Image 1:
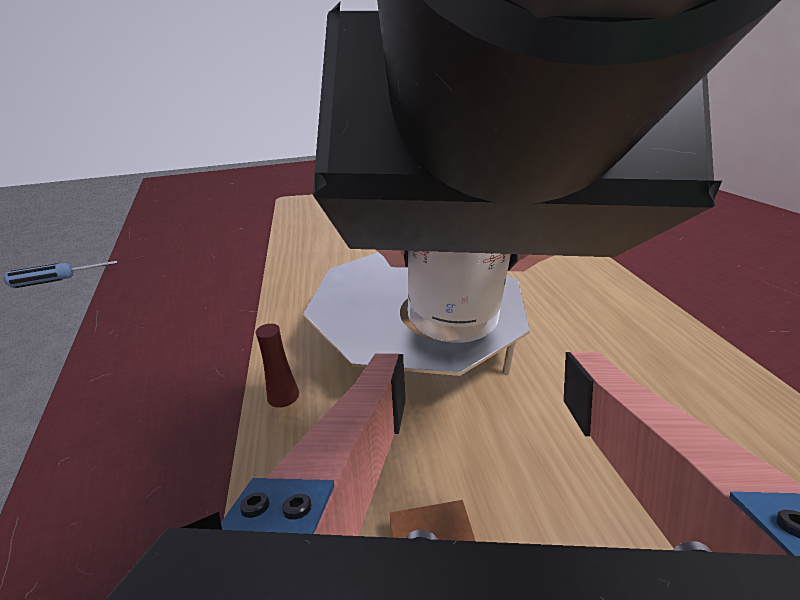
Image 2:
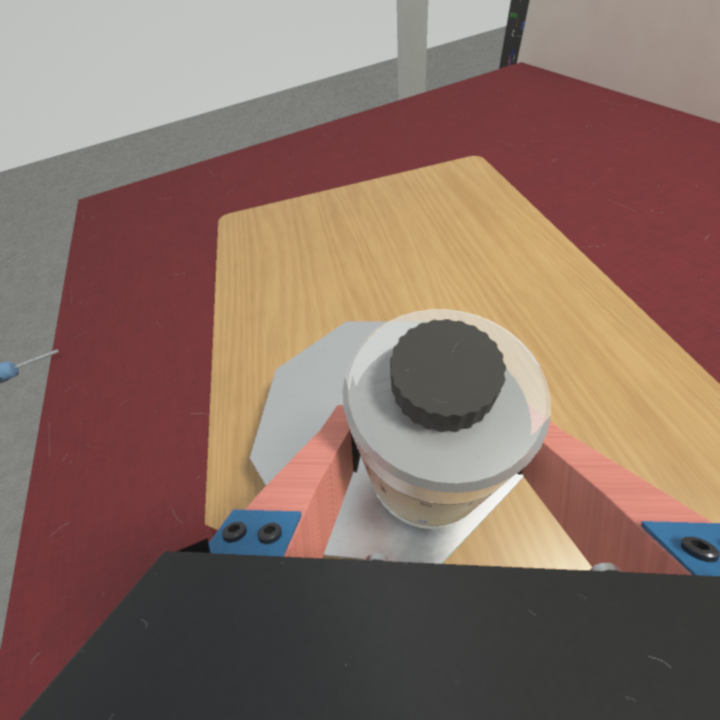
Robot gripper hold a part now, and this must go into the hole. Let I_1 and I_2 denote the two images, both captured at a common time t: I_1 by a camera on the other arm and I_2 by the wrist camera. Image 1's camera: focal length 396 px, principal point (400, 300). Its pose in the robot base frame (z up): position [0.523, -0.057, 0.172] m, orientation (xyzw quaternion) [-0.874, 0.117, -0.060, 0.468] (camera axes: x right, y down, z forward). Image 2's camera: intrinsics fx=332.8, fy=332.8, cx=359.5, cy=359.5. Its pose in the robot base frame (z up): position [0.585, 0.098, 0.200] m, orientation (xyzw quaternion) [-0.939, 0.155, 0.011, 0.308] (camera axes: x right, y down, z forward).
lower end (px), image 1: (452, 313)
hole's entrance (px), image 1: (443, 312)
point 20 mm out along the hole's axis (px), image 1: (445, 289)
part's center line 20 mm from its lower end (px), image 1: (454, 290)
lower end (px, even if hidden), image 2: (425, 466)
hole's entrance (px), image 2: (414, 446)
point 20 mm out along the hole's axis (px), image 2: (414, 433)
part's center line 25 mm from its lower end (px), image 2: (428, 453)
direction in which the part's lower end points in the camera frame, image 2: [0.12, 0.53, 0.84]
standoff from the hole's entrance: 10 mm
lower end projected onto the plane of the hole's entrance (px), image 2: (424, 472)
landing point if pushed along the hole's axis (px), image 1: (451, 325)

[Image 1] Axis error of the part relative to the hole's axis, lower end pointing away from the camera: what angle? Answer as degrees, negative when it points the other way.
3

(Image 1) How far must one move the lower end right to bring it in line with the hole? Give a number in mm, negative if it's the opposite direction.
-6

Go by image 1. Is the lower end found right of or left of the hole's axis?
right

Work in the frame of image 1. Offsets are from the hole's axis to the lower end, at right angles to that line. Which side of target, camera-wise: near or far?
Near.

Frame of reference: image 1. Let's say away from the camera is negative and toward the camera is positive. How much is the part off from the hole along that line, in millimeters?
+15 mm
